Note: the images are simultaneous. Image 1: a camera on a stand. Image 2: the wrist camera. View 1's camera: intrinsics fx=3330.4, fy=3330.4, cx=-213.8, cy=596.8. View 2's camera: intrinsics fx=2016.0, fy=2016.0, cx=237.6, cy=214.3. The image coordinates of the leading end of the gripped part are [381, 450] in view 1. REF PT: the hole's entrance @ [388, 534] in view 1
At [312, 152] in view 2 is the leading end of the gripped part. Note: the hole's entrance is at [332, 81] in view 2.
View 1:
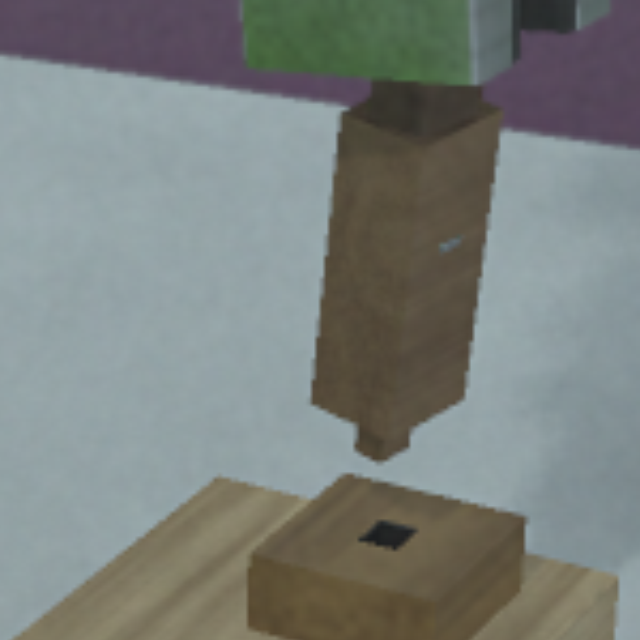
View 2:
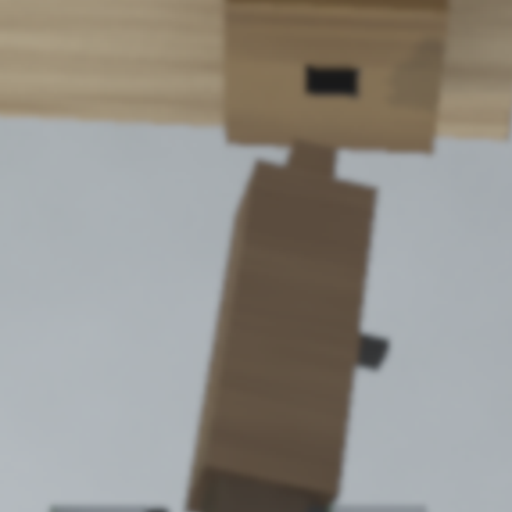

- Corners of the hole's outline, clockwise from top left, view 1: [360, 540], [382, 520], [417, 529], [395, 549]
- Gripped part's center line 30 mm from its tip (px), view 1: [421, 118]
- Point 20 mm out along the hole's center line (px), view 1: [399, 312]
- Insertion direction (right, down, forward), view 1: [0.04, 0.88, 0.47]
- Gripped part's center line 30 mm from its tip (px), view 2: [261, 495]
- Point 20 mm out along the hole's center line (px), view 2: [322, 274]
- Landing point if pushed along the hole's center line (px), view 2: [316, 77]
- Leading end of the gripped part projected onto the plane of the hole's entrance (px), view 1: [377, 539]
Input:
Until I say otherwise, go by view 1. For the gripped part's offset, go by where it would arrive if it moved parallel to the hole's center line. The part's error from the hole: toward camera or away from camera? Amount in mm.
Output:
Toward camera, 1.0 mm.
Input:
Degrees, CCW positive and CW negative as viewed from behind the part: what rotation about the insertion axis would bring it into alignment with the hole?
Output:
13°
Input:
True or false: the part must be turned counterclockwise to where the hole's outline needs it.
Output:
True
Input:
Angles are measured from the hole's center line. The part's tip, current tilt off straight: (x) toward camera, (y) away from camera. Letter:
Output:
y
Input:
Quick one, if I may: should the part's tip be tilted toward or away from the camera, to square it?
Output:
Toward
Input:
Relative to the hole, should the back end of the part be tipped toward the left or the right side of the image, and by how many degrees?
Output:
Toward the left side, 3 degrees
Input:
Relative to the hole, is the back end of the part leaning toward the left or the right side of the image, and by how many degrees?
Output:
Toward the right side, 3 degrees
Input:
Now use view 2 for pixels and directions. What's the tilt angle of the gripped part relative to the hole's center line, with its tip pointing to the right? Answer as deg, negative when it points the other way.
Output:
4
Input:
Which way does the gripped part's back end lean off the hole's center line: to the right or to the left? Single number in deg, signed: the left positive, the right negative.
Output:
4
